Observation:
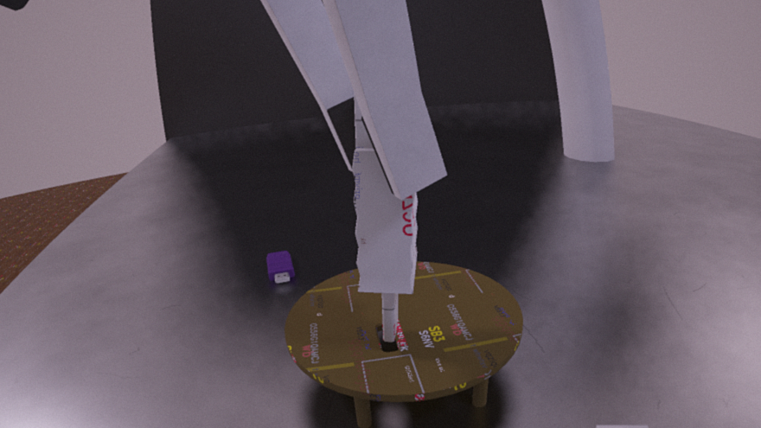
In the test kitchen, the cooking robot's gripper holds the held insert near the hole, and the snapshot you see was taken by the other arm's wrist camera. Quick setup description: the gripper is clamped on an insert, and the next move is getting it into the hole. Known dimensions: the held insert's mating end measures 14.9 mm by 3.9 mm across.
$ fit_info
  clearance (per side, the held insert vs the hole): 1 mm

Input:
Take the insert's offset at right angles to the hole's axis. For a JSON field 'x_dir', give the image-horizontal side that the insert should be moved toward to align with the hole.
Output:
left
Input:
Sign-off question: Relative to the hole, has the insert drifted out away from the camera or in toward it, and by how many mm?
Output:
In toward the camera, 2.7 mm
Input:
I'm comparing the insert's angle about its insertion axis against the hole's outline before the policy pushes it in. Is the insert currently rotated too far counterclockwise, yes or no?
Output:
No.
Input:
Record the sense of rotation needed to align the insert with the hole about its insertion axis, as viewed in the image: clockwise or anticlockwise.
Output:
anticlockwise
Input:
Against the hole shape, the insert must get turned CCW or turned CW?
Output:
CCW
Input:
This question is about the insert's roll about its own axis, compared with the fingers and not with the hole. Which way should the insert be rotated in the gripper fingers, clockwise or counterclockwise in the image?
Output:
Counterclockwise
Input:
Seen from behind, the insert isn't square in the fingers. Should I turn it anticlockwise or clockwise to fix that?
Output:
anticlockwise
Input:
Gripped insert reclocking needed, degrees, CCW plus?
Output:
+29°
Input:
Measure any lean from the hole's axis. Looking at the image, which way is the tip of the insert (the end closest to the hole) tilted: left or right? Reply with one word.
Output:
left
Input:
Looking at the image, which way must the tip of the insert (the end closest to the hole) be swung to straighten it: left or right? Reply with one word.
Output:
right
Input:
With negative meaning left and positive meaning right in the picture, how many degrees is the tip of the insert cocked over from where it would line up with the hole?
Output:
-2°
